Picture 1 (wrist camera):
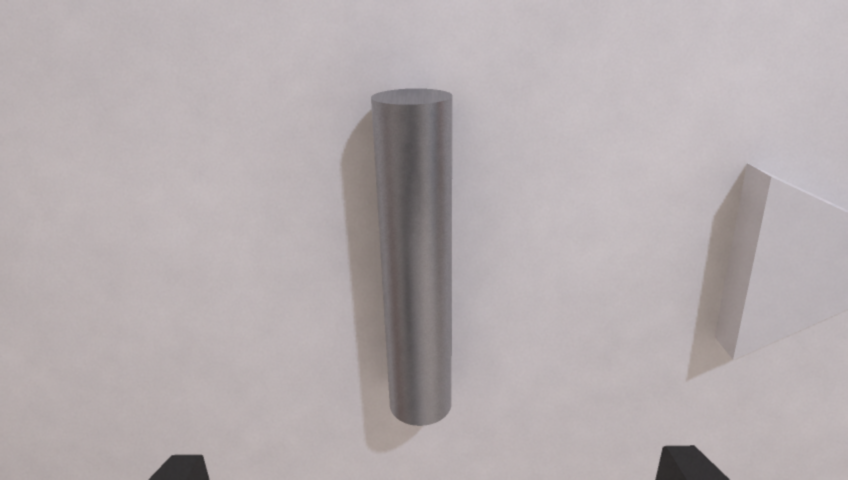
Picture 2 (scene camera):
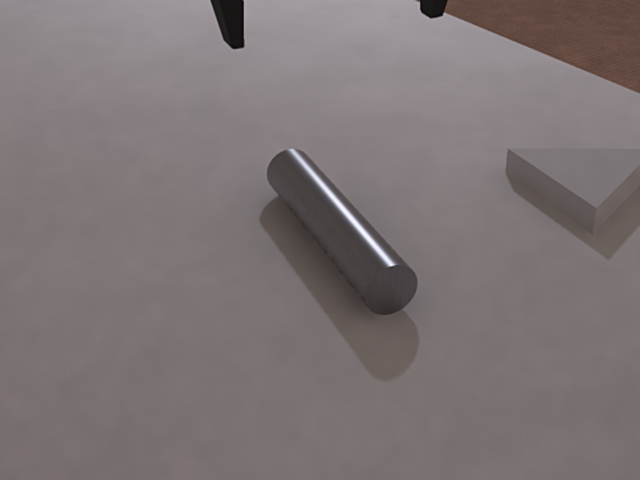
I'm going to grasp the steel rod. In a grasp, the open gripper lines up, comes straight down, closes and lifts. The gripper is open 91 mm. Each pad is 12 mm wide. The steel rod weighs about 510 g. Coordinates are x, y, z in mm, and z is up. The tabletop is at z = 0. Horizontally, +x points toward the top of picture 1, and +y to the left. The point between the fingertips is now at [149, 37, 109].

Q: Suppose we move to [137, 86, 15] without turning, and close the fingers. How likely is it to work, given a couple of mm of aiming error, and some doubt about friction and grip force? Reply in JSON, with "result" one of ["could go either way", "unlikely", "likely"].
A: {"result": "unlikely"}

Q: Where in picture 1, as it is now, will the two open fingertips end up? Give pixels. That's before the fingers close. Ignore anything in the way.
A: [171, 286] and [418, 281]

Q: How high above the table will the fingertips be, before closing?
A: 15 mm

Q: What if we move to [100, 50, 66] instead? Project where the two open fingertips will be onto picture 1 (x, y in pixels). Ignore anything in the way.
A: [242, 474] and [534, 469]

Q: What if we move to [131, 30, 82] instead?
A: [284, 439] and [633, 432]

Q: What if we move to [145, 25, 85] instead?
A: [293, 406] and [664, 399]

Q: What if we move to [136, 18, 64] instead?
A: [339, 376] and [657, 370]

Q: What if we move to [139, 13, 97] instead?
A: [337, 460] and [734, 453]
